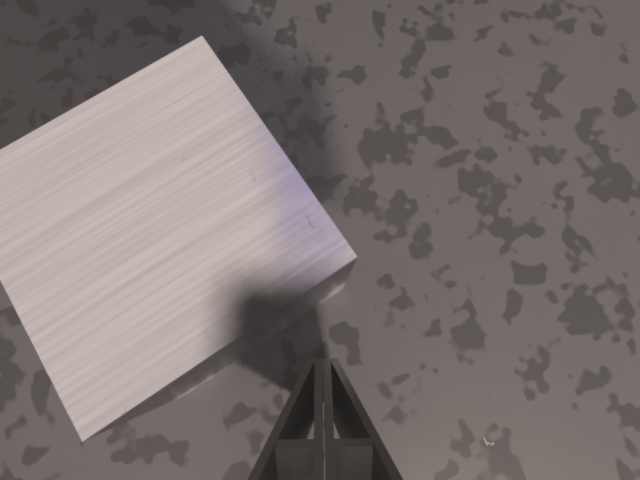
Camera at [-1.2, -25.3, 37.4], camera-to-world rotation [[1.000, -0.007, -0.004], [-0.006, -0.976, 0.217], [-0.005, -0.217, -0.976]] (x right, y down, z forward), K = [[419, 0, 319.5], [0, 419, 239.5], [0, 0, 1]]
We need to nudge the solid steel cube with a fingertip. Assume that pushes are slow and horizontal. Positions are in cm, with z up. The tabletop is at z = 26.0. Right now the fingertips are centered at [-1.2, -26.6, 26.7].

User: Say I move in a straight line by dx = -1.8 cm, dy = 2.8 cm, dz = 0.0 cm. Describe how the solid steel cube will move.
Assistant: It slides, and turns counterclockwise by about 15° (seen from above).

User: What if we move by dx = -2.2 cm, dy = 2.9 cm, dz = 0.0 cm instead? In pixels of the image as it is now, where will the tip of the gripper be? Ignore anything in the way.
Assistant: [238, 269]

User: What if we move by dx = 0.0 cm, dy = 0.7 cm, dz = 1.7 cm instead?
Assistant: [322, 362]

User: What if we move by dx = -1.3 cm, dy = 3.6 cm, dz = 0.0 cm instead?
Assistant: [271, 242]
